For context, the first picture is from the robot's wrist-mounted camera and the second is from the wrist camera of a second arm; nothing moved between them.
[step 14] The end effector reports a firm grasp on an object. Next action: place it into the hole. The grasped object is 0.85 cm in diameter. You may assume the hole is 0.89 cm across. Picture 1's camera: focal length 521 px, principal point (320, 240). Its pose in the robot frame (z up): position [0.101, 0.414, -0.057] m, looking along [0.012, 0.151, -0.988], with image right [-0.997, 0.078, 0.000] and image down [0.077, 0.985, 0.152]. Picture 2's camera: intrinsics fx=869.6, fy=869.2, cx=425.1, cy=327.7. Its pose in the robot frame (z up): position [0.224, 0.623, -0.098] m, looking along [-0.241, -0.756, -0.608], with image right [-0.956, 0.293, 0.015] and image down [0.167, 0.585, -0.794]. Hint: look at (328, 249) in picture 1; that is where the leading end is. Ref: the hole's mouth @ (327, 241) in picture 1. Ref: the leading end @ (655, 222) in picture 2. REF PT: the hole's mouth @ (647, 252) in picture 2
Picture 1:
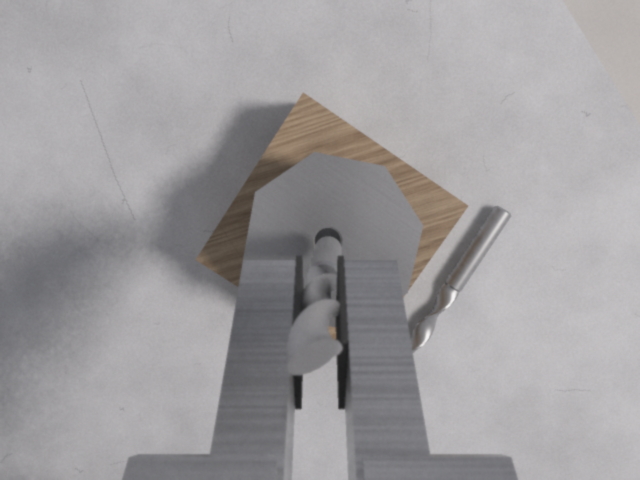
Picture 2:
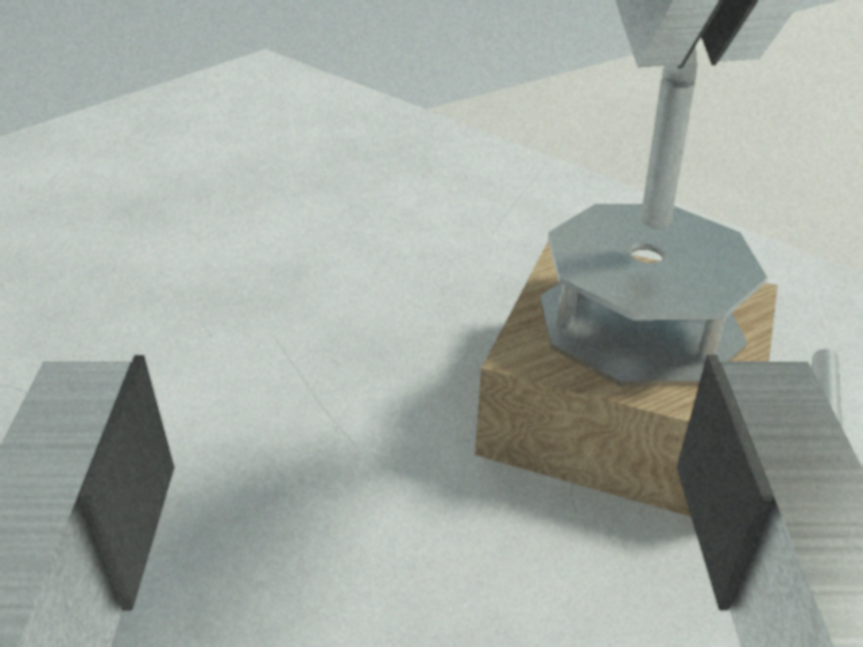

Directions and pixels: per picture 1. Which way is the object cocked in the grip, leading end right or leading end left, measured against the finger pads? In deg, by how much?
2° right
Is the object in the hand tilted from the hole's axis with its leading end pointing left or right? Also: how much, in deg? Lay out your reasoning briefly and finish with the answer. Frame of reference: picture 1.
Leading end at (328, 249)
50 mm back along its center line: (322, 286)
If it were straight, that would be at (331, 286)
The difference has a component of 8.7 px left
At about 4.46 px/mm, that's 8.7 / 4.46 = 2.0 mm
Its tail end leans asin(2.0 / 50) = 2° that way, so its leading end points right
Final answer: 2° right
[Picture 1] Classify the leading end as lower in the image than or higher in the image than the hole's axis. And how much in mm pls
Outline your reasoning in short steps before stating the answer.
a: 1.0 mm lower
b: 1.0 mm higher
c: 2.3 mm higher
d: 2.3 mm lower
Leading end at (328, 249), hole at (327, 241)
Gap along the axis ≈ 10.5 mm
Pushed straight in, it lands at (327, 243)
Its miss has a component of 2.8 px toward the bottom of the picture
Scale that way ≈ 2.91 px/mm
Offset = 2.8 / 2.91 = 1.0 mm
Final answer: a
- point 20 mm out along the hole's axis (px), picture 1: (328, 251)
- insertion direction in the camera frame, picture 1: [0.00, -0.15, 0.99]
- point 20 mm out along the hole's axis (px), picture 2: (659, 190)
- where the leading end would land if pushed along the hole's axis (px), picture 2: (648, 254)
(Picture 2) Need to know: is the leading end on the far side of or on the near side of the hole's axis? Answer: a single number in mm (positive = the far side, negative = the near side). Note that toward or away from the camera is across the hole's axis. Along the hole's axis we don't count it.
-0.8
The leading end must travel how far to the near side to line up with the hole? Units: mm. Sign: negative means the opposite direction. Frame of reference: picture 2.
-0.8
